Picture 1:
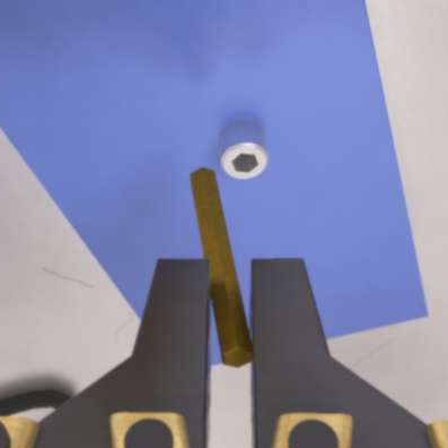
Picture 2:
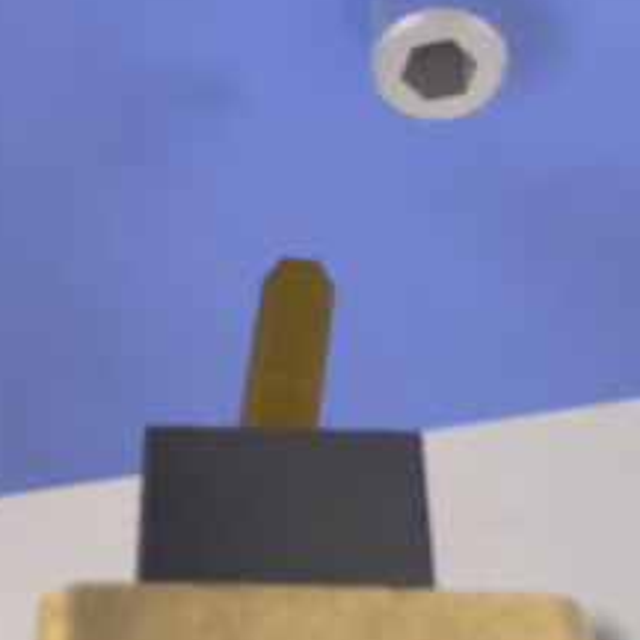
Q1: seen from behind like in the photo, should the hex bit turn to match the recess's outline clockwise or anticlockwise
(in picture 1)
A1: anticlockwise

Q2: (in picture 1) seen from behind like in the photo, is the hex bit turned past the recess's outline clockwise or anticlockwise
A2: clockwise

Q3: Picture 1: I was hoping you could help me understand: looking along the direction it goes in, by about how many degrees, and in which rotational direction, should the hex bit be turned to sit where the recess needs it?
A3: 18° counterclockwise

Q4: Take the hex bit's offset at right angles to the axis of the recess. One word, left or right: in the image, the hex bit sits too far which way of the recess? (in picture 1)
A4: left

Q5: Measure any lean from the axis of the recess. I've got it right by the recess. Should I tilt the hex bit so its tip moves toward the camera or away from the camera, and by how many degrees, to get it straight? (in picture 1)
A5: Tip toward the camera, 3°

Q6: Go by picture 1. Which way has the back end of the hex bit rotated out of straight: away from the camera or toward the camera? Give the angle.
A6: Toward the camera, 3°

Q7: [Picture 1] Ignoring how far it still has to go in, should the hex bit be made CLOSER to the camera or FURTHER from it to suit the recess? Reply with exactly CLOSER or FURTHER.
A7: FURTHER

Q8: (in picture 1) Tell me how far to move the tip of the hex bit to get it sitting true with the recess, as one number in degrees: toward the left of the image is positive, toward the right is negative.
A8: -5°

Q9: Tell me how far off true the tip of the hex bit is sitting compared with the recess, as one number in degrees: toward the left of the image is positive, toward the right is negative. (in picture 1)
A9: 5°

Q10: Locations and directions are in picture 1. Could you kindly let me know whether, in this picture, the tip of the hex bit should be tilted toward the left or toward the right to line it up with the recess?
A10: The tip should be tilted toward the right.
